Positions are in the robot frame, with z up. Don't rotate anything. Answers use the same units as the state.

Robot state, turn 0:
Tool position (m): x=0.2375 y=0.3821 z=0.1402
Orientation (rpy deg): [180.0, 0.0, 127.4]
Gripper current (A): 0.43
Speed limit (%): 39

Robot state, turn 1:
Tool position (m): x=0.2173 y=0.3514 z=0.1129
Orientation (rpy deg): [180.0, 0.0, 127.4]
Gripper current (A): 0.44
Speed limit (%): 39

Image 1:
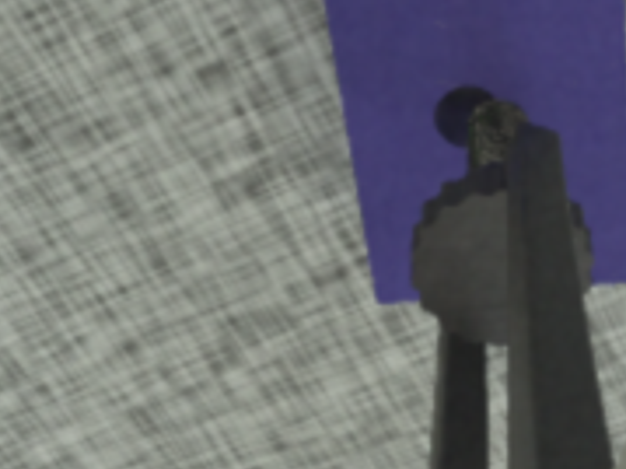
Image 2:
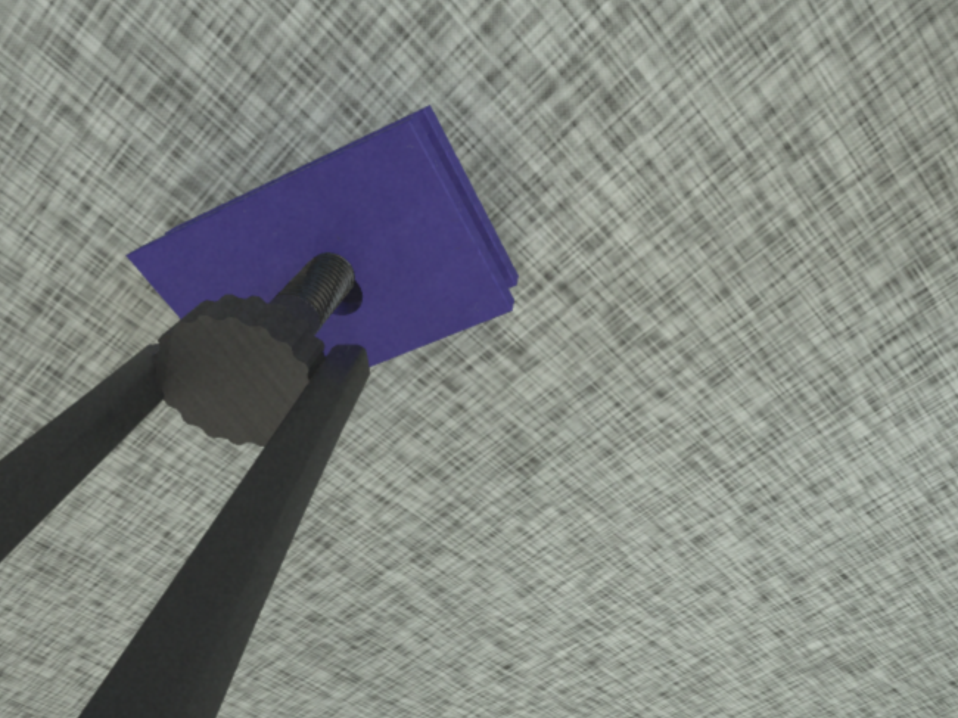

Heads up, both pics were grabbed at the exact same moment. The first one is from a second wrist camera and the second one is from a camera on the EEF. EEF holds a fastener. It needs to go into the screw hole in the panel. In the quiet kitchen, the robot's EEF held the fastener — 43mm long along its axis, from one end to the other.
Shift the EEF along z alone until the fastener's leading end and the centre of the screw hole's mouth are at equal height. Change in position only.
x=0.0000 y=0.0000 z=-0.0002
